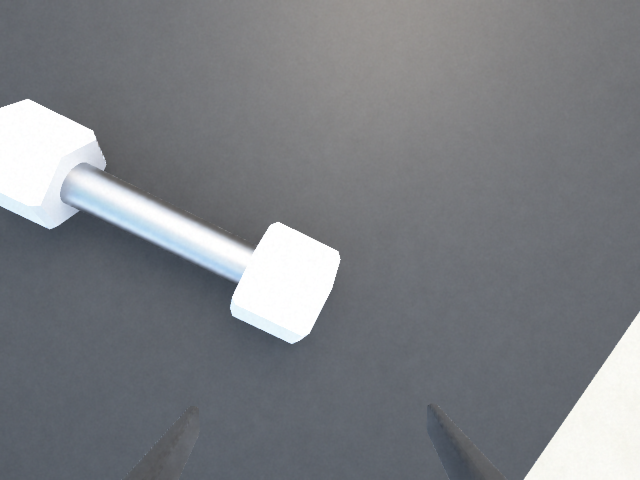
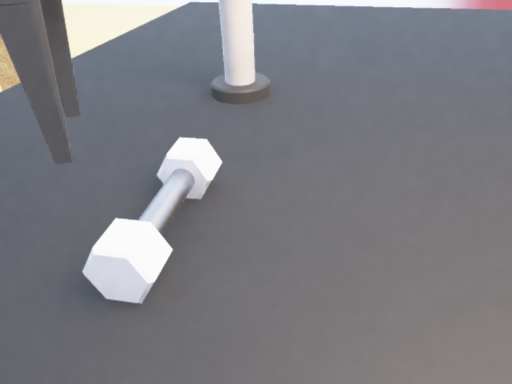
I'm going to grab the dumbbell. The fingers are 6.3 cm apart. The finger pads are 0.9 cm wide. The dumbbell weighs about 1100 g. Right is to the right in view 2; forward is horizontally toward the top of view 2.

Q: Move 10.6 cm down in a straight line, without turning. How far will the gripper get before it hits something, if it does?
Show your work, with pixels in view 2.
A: Path of the gripper's tip: [69, 137] to [106, 271]
Height above the table: 13.7 cm to 3.1 cm
After 9.4 cm, a finger hits the dumbbell at [109, 229].
Answer: About 9.4 cm
